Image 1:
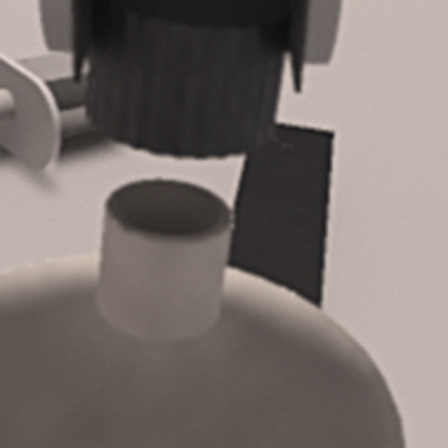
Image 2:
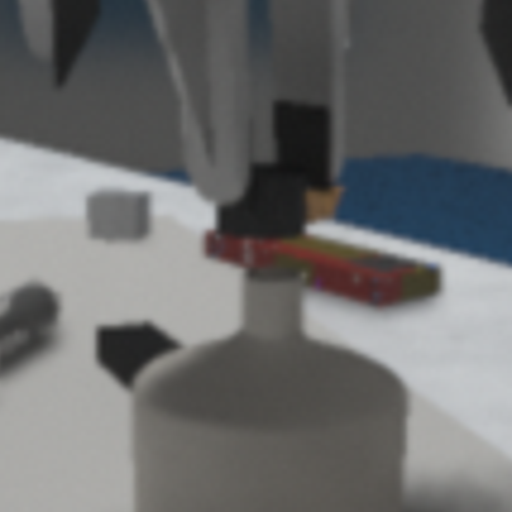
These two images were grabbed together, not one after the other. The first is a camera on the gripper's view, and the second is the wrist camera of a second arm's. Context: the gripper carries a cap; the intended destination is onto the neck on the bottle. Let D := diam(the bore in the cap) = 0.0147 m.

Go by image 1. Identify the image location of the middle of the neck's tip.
[169, 208]
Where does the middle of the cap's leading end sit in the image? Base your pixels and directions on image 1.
[180, 116]
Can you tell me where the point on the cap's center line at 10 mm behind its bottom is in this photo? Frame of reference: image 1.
[190, 27]
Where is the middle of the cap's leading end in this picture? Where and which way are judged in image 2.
[260, 231]
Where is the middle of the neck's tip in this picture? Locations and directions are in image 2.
[273, 273]
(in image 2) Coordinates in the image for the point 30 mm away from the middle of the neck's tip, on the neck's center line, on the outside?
[276, 135]
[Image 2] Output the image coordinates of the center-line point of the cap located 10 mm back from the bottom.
[261, 186]
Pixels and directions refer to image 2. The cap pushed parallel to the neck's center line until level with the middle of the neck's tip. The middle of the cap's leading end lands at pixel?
[259, 268]
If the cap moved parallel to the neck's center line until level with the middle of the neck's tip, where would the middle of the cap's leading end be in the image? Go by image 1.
[172, 183]
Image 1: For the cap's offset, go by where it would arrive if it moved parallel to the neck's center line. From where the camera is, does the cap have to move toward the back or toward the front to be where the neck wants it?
front
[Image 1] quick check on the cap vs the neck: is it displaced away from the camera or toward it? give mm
away from the camera, 6 mm
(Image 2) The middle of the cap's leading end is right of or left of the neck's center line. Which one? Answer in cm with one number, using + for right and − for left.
-0.3
